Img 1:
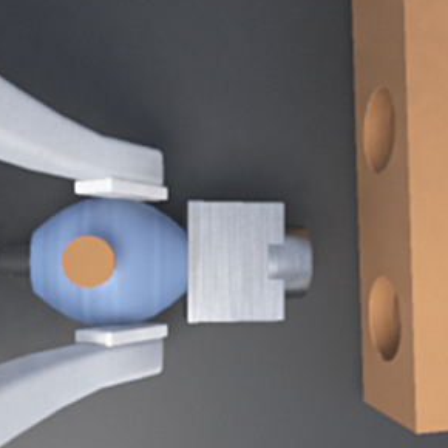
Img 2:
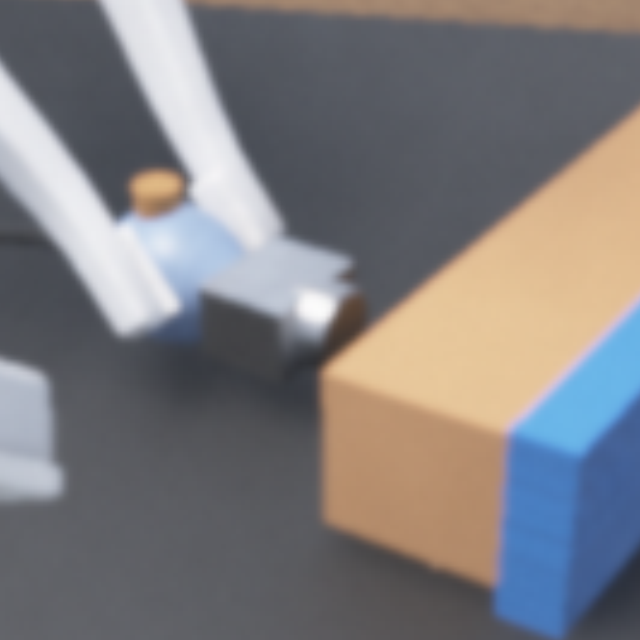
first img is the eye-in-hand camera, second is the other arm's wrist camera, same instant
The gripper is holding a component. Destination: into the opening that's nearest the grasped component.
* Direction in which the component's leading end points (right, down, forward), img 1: [0.98, 0.00, 0.21]
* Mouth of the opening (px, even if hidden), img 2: x=391, y=393
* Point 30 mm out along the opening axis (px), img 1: x=246, y=326
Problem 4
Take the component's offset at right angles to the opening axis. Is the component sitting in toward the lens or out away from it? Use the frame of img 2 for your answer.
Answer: out
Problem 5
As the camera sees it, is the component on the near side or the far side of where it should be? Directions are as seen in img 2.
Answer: the far side
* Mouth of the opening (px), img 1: x=384, y=318
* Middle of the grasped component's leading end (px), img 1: x=302, y=261
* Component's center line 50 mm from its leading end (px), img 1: x=51, y=261
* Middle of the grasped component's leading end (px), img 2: x=345, y=331
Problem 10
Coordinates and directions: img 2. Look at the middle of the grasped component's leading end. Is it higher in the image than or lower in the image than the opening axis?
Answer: Higher
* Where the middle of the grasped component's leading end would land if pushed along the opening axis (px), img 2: x=429, y=358
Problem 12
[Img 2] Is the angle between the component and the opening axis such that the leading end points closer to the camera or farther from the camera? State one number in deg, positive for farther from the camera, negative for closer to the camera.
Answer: -1
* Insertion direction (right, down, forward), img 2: [0.83, 0.37, -0.41]
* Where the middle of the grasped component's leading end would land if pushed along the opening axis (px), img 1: x=382, y=259
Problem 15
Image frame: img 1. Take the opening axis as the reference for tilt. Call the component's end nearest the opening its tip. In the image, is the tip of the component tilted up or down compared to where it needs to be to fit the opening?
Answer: down
